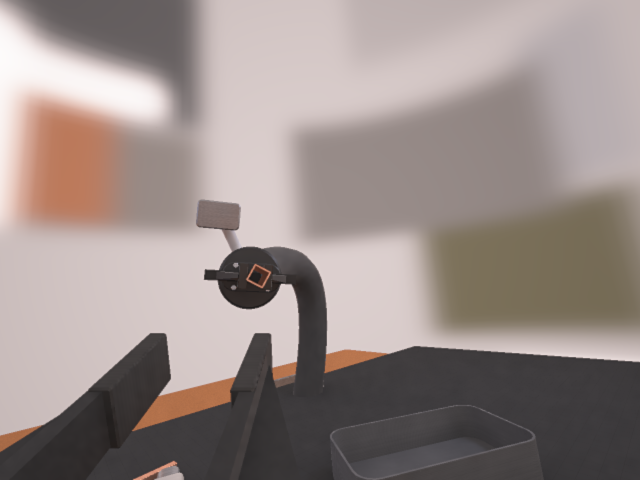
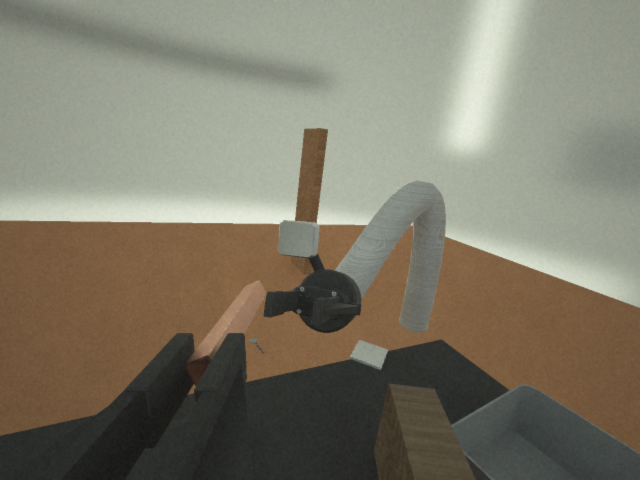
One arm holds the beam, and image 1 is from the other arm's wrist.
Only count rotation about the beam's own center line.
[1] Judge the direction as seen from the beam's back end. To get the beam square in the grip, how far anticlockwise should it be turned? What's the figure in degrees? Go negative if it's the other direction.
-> -24
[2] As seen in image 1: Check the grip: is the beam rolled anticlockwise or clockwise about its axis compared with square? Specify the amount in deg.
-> clockwise, 24 degrees
